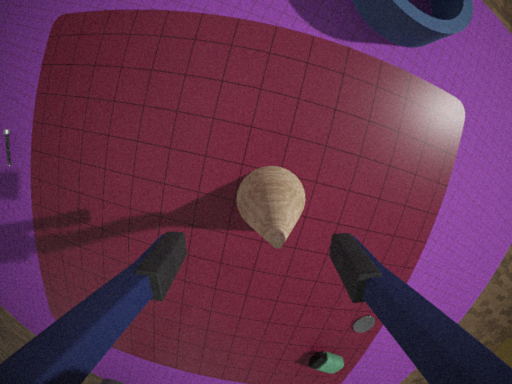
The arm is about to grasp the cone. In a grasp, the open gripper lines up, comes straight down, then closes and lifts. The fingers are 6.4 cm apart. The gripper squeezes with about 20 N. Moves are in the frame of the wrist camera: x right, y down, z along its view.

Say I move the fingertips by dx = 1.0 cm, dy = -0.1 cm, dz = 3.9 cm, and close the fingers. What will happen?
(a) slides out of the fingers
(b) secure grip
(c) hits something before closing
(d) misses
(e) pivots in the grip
b
